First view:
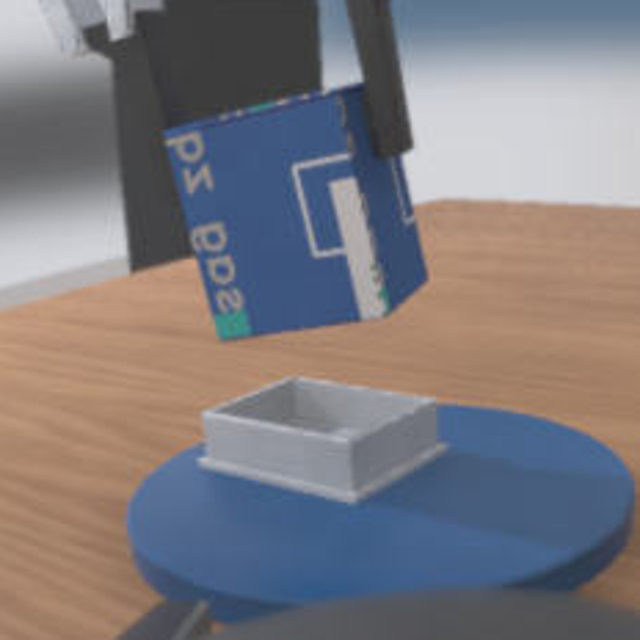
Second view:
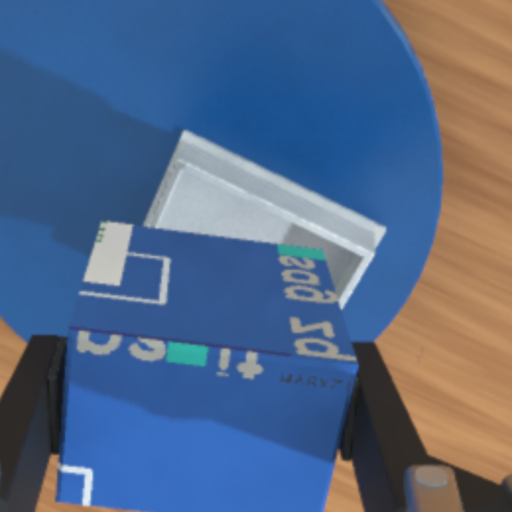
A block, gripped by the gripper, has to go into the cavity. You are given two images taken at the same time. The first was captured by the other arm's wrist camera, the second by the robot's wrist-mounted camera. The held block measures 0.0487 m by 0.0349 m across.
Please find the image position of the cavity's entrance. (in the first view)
(317, 405)
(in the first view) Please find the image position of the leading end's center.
(326, 311)
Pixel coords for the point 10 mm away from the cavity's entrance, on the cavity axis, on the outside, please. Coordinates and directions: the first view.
(315, 371)
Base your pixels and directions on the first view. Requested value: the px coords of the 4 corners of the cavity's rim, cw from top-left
(210, 411), (293, 378), (427, 399), (347, 438)
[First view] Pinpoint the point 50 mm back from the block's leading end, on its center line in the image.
(282, 130)
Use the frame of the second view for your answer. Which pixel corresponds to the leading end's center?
(202, 306)
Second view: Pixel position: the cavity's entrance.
(242, 273)
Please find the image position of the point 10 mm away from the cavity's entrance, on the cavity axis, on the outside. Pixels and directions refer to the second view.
(237, 289)
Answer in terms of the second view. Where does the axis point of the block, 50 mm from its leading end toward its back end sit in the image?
(200, 416)
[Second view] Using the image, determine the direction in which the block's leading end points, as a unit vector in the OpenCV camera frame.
[0.01, -0.46, 0.89]
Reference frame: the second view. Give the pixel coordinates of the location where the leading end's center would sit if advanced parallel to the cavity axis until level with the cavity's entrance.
(221, 259)
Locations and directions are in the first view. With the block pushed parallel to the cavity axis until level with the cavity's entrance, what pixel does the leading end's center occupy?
(333, 409)
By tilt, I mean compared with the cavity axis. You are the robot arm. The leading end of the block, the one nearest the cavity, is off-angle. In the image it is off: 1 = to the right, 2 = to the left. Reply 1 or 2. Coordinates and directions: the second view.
2
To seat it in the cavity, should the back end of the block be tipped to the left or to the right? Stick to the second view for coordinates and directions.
left
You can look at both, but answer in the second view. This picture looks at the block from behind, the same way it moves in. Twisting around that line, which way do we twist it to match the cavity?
Clockwise.
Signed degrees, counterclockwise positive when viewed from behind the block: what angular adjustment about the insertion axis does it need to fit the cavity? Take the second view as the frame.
-16
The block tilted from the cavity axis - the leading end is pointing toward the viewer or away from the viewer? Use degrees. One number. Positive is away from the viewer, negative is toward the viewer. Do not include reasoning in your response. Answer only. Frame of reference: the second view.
5
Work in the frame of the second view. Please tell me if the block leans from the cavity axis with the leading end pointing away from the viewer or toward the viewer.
away
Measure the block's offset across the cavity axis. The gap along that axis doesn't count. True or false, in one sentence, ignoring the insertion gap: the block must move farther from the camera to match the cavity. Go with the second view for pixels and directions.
True, it must move farther from the camera.
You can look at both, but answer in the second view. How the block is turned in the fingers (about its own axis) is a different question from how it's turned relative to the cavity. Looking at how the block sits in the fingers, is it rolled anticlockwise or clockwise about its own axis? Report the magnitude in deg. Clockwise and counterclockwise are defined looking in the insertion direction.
clockwise, 6°
